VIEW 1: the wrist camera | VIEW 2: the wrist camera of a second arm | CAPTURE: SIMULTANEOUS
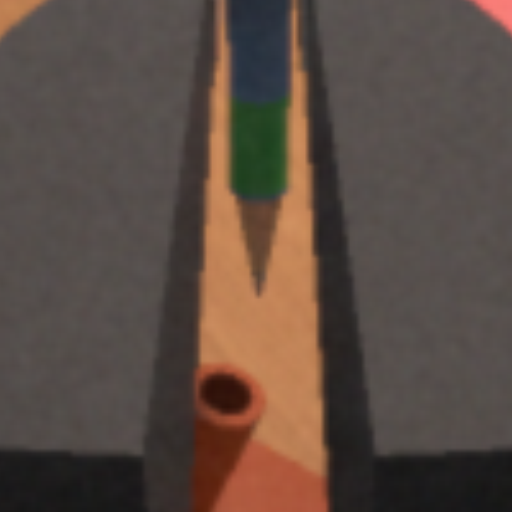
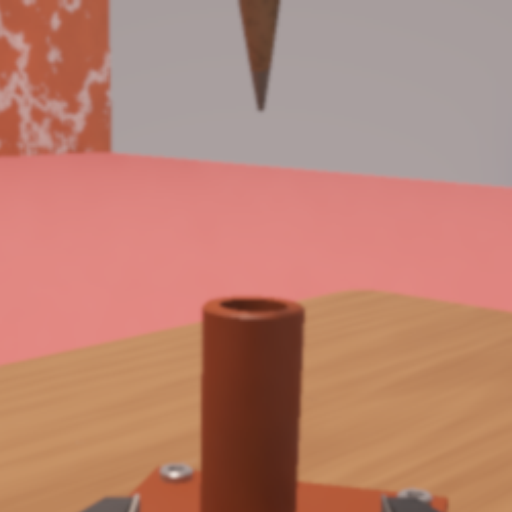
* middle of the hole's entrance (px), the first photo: (225, 393)
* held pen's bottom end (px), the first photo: (258, 294)
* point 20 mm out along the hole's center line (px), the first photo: (258, 319)
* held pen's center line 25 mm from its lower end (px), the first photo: (258, 163)
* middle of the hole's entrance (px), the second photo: (253, 305)
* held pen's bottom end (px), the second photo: (261, 110)
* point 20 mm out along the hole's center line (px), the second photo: (257, 153)
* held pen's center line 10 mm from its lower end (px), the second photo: (259, 28)
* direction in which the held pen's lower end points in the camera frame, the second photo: [0.02, 0.78, 0.62]
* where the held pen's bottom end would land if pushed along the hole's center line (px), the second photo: (255, 307)
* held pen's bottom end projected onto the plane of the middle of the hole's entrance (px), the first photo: (216, 391)
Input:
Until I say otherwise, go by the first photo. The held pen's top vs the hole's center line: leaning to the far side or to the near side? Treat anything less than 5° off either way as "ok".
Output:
ok
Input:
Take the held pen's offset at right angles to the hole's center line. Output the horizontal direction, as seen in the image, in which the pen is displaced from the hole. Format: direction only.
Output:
left
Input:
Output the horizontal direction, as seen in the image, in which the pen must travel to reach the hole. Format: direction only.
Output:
right
